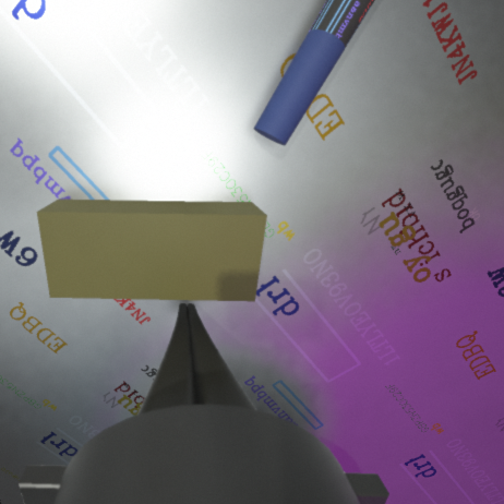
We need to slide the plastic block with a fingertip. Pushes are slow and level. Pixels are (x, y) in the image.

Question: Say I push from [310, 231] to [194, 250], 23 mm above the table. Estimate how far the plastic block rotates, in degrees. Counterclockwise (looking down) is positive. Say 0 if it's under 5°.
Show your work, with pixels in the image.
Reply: In the image, it goes mostly left.
The center of mass is at [153, 248]. Projected to the push's height, it's at [152, 255].
The push's line passes through the center of mass.
Pushing left, through the center of mass, slides it with almost no turn.
Answer: 0
